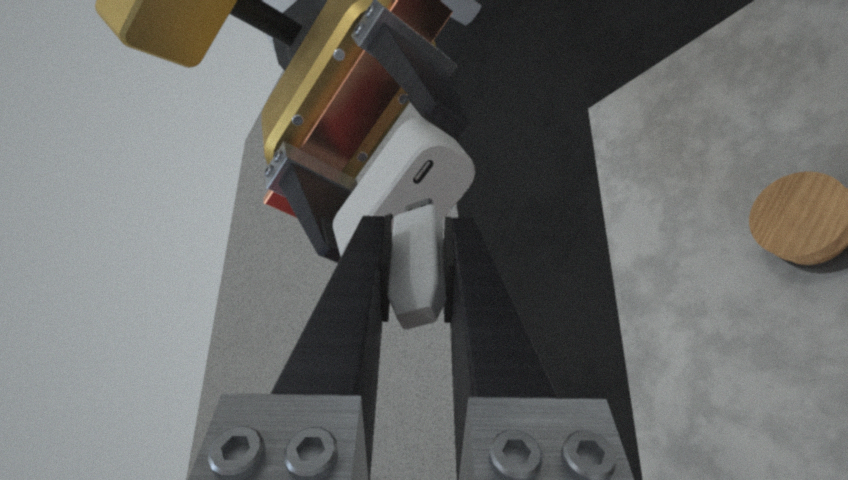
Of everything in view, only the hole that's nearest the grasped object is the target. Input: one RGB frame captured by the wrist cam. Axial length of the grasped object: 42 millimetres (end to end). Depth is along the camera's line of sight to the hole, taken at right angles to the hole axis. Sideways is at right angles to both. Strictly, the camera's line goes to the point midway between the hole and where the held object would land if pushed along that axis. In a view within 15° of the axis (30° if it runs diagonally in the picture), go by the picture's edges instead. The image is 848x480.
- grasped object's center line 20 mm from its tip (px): [417, 250]
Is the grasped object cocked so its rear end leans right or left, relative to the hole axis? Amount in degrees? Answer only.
15 degrees left
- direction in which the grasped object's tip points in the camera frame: [0.00, -0.59, 0.80]
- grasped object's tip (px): [418, 205]
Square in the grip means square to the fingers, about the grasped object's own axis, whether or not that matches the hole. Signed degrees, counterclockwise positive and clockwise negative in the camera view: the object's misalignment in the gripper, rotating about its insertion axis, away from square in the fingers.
22°
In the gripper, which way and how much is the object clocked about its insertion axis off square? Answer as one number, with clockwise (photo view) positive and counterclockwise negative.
-22°
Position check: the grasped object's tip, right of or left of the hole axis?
left
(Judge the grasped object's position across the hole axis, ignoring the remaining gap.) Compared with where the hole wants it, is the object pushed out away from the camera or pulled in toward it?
Pulled in
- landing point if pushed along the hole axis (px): [402, 174]
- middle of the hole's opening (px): [423, 172]
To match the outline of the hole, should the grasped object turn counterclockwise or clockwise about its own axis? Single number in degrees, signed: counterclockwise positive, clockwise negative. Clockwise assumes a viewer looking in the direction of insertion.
31
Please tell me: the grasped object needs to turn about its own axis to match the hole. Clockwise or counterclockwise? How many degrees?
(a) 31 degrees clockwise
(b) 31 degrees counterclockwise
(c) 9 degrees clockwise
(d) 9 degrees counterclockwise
b
